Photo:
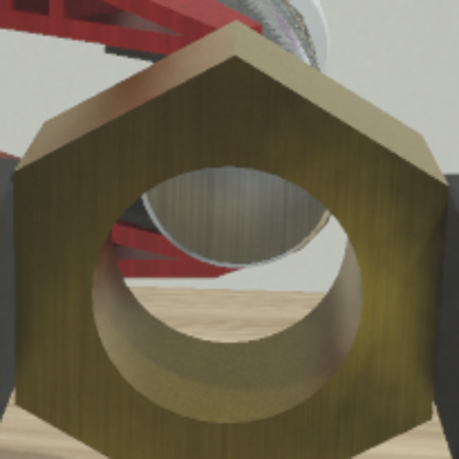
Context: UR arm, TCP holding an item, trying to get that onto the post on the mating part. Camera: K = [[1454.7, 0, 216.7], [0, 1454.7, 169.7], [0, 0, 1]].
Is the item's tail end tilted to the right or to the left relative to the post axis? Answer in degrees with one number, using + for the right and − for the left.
0

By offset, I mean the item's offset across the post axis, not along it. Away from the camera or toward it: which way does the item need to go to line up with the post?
toward

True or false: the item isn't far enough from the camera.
False

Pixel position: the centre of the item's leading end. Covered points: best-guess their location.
(229, 232)

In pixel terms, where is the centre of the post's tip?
(239, 172)

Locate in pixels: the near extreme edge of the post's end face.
(241, 78)

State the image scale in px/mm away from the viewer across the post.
8.6

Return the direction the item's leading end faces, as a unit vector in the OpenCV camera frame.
[0.02, -0.25, 0.97]

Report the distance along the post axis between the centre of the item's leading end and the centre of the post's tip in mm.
Hard to tell when looking along the axis: about 0 to 18 mm. A side view would help.

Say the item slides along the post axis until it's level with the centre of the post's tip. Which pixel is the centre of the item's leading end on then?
(230, 194)

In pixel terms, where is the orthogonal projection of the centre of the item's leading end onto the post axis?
(238, 209)
